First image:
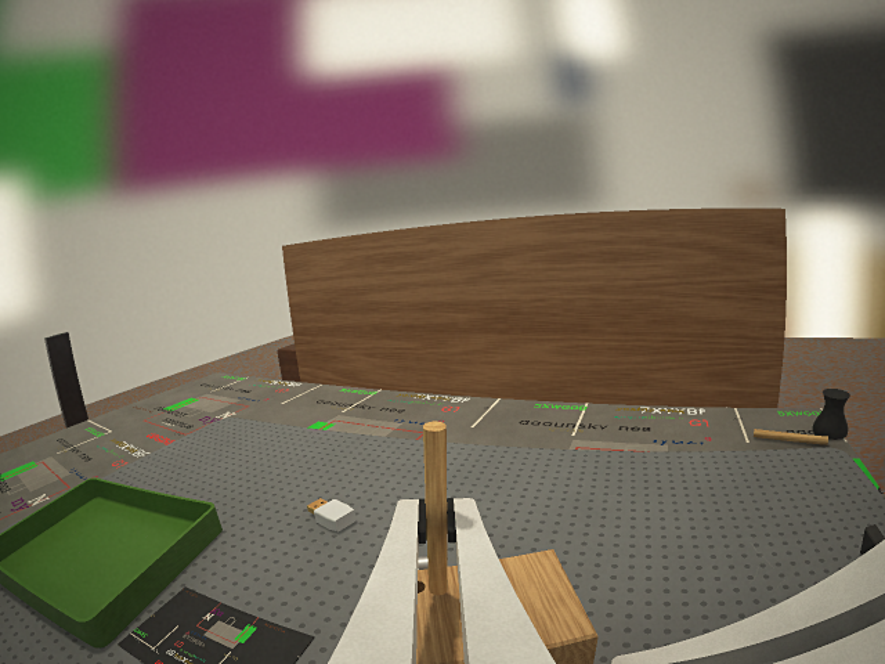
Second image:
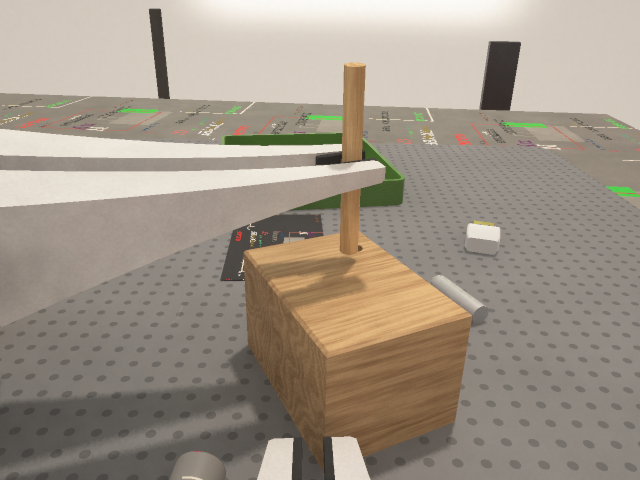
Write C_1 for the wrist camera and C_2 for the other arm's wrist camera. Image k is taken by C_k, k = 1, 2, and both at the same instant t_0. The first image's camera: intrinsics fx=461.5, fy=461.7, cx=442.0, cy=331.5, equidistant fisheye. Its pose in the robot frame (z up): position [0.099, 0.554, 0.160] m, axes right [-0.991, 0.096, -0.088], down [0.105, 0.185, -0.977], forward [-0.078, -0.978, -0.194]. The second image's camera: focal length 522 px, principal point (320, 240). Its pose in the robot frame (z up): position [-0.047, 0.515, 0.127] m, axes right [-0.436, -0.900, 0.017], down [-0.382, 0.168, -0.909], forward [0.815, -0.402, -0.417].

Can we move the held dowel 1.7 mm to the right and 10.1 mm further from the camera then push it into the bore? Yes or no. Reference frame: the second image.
No. Swing the held dowel's back end 5° further from the camera, pivoting on its lower end. Then make that move, and slide it straight in.

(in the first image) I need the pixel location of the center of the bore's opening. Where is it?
(415, 586)

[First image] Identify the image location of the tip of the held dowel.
(438, 588)

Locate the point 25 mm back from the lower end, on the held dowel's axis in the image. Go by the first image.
(437, 535)

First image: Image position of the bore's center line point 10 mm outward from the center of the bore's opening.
(412, 566)

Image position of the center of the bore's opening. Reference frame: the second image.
(353, 247)

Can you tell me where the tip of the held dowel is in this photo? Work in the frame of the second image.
(348, 250)

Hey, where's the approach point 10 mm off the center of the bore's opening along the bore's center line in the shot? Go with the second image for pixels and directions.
(354, 223)

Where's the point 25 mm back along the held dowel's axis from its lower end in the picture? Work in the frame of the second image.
(350, 185)

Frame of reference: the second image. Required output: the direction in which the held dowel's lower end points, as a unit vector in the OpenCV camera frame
[0.00, 0.87, 0.49]

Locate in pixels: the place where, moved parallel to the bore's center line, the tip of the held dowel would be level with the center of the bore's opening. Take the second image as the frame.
(348, 259)

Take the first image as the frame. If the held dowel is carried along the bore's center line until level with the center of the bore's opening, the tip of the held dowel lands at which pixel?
(439, 596)
